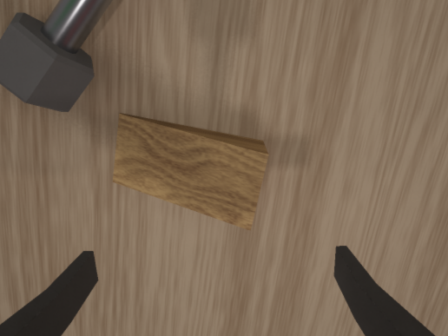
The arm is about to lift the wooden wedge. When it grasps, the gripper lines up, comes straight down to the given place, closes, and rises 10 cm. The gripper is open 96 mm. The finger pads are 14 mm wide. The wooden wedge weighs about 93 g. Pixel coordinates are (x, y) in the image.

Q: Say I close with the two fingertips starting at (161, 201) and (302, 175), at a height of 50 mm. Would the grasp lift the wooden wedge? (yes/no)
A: no
